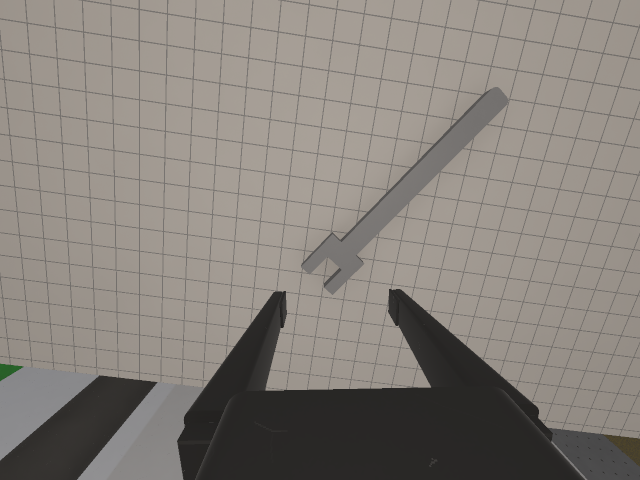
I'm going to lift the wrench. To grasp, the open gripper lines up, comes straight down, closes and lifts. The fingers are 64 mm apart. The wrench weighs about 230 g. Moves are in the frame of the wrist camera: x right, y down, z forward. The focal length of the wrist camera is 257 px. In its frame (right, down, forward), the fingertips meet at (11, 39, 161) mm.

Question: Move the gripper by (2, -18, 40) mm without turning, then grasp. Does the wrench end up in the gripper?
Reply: Yes.

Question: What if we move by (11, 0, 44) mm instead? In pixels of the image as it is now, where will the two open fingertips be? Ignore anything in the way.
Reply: (307, 289) and (387, 287)

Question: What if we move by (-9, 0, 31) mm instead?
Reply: (279, 292) and (365, 290)
